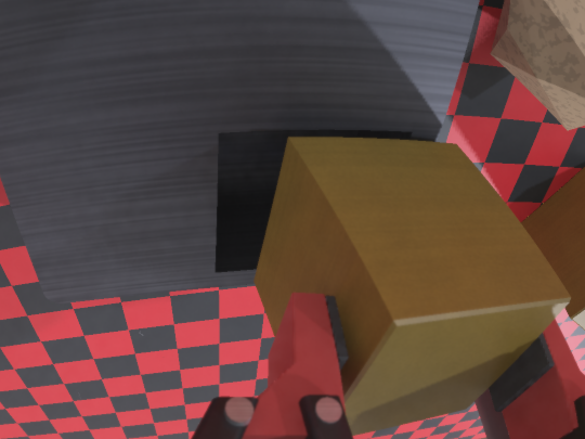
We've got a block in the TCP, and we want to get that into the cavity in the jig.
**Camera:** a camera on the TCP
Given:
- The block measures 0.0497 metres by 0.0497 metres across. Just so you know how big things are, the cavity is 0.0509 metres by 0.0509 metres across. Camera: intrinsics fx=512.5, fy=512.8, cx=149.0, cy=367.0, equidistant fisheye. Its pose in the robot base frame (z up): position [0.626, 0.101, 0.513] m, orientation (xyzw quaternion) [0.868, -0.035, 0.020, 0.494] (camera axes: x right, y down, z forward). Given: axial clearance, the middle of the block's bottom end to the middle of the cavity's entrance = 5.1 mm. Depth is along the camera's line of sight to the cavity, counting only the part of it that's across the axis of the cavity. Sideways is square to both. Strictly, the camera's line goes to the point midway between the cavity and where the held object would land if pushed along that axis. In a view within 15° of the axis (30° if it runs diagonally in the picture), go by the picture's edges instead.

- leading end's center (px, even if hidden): (352, 211)
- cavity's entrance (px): (307, 205)
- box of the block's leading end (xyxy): [255, 137, 452, 277]
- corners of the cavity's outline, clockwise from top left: (218, 133), (412, 131), (368, 261), (214, 272)
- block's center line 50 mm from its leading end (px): (436, 367)
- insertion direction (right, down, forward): [-0.07, -0.86, 0.51]
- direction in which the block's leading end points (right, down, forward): [-0.17, -0.84, 0.51]
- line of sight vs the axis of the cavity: 45 degrees
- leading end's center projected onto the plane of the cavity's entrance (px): (346, 199)
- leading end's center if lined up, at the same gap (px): (312, 218)

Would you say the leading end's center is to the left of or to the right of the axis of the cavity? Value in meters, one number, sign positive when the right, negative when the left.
0.011

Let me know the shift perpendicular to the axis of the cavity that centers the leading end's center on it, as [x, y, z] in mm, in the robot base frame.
[-11.2, -2.5, 0.0]

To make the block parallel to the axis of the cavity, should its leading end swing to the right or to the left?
right

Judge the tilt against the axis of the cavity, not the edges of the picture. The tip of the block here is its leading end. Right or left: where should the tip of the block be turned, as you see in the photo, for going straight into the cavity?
right

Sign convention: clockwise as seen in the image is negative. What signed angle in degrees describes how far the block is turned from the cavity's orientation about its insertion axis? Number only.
-5

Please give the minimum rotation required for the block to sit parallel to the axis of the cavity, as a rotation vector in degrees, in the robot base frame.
[0, -6, 0]

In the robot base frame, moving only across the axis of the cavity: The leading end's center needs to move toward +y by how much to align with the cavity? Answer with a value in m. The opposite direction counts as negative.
-0.002
